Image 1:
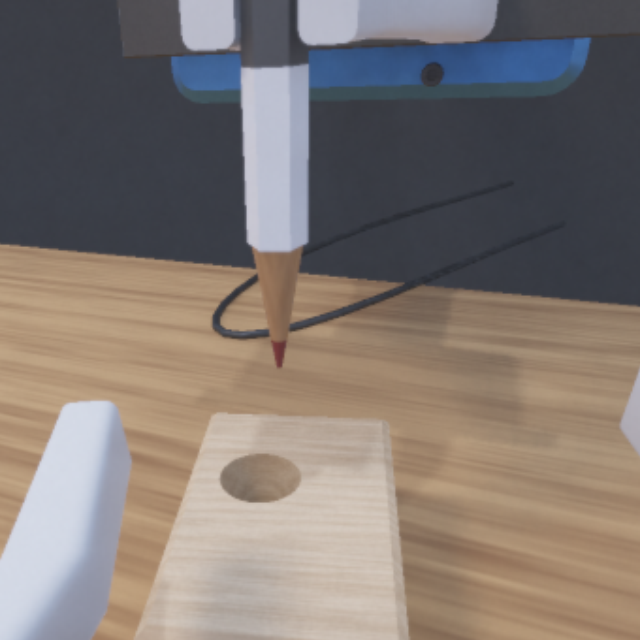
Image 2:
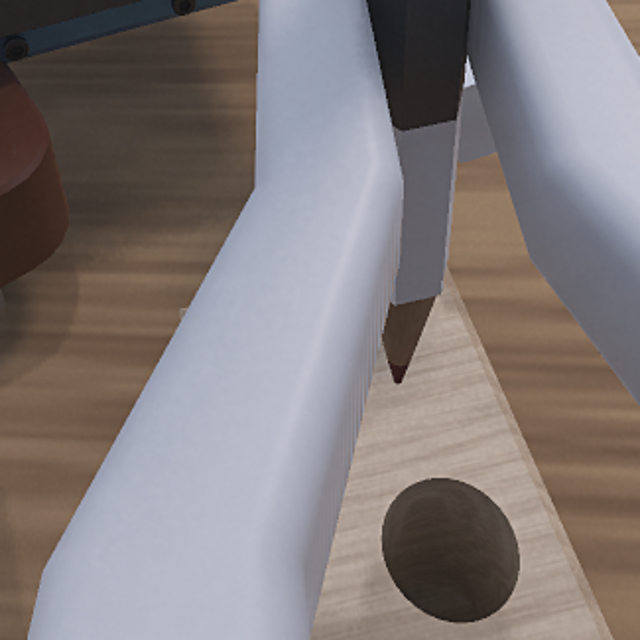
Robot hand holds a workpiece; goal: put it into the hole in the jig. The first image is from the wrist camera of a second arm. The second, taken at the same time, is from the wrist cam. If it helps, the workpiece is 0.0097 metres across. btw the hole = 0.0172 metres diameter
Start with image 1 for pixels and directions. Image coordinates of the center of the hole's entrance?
(260, 477)
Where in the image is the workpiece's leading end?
(279, 366)
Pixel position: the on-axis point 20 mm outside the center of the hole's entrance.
(257, 394)
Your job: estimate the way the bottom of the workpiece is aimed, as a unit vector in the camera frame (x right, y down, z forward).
[0.05, 0.87, 0.48]
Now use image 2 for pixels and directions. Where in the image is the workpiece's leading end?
(397, 380)
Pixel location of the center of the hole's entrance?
(449, 546)
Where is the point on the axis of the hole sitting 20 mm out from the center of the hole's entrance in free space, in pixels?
(460, 474)
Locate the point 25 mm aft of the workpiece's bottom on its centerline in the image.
(403, 250)
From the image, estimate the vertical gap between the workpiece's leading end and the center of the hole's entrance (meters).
0.0300
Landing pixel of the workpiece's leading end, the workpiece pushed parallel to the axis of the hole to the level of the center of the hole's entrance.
(390, 497)
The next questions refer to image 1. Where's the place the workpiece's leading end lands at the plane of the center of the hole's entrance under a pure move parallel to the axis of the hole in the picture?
(281, 500)
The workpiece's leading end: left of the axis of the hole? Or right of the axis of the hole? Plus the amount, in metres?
0.0043 m right
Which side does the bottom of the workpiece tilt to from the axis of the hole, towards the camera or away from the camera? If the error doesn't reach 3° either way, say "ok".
ok
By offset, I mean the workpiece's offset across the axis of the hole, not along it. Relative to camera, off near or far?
Near
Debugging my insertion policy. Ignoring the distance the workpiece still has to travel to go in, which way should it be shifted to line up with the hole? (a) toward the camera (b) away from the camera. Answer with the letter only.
b
